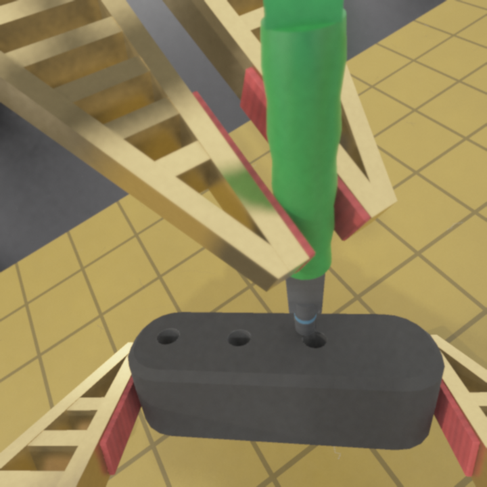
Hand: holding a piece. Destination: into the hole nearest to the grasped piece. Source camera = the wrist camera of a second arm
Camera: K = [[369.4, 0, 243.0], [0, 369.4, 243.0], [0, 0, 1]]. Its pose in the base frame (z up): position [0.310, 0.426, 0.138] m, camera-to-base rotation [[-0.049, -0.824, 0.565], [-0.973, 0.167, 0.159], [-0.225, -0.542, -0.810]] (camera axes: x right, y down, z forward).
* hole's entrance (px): [314, 339]
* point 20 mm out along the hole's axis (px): [315, 241]
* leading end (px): [305, 327]
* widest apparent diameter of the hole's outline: 24 px
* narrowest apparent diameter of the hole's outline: 17 px
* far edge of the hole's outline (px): [314, 331]
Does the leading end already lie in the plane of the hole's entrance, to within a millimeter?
yes
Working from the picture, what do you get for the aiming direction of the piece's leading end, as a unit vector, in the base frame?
[-0.16, 0.11, -0.98]
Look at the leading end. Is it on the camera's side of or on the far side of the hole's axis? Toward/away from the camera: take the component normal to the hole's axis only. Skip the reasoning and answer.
far side
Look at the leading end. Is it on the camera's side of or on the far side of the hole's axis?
far side
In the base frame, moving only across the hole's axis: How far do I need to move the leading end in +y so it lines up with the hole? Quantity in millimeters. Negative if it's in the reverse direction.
-1.4
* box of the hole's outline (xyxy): [302, 331, 326, 347]
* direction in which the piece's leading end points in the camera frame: [0.13, 0.68, 0.72]
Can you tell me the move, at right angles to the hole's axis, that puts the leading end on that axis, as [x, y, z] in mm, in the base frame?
[-2.3, -1.4, 1.0]
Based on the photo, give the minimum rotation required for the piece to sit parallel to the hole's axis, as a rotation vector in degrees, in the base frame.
[3, 19, 2]
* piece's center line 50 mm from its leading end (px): [302, 35]
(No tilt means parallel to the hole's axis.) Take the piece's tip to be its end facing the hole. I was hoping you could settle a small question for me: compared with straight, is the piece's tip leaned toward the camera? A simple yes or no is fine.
No
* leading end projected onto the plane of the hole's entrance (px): [305, 330]
